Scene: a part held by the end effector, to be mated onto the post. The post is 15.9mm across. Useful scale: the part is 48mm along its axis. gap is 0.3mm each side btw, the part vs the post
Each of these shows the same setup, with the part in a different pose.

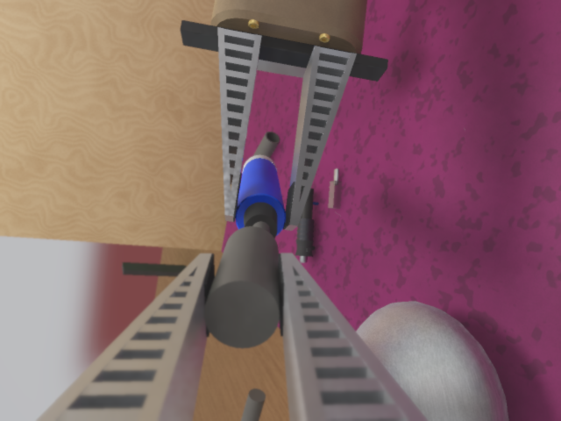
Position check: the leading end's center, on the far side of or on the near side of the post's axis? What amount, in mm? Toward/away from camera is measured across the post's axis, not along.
0.7 mm to the far side
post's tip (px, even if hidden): [260, 239]
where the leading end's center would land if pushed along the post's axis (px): [252, 241]
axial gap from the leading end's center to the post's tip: 10.6 mm

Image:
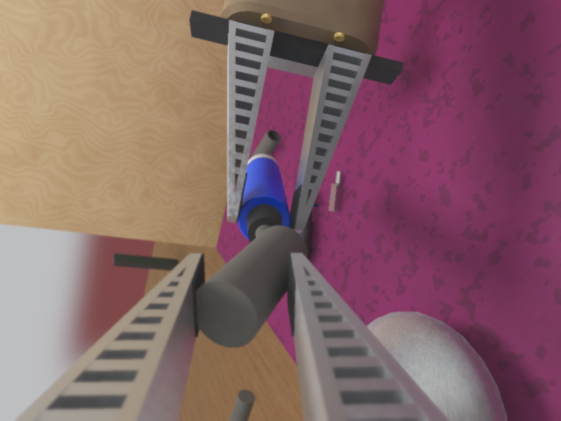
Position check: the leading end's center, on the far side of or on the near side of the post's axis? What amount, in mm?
1.2 mm to the far side
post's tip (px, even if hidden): [265, 244]
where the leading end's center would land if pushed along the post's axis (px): [281, 245]
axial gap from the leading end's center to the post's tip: 5.2 mm

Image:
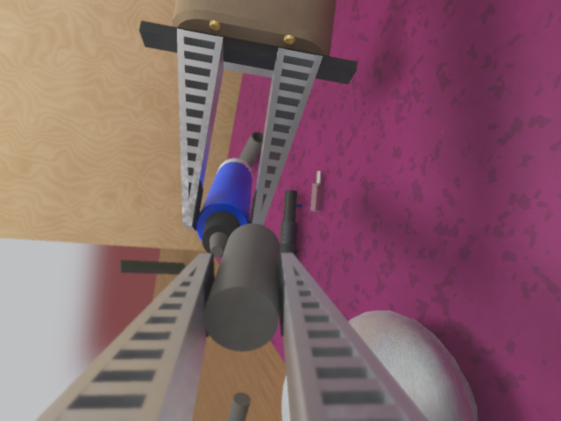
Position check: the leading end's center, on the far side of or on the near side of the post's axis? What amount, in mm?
4.8 mm to the near side
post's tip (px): [216, 251]
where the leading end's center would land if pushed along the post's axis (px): [253, 245]
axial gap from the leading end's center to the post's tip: 3.2 mm

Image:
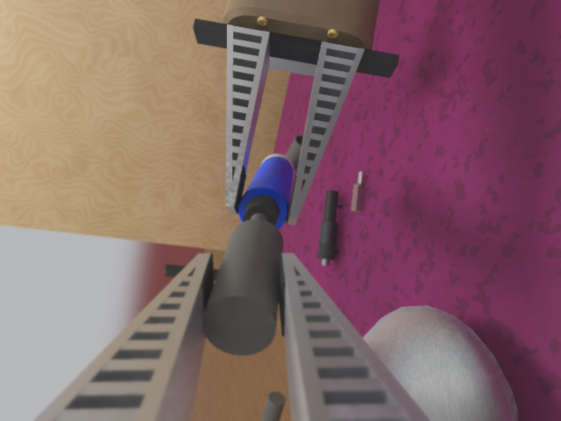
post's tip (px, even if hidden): [256, 229]
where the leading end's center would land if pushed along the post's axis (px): [260, 231]
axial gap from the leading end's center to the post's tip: 13.7 mm

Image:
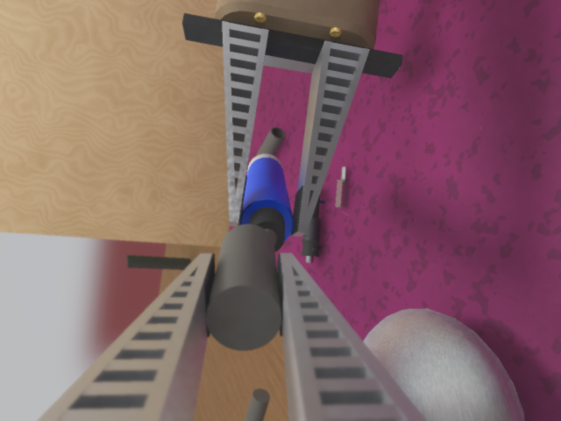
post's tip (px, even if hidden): [267, 248]
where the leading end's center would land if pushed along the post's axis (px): [248, 248]
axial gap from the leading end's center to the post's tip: 0.3 mm
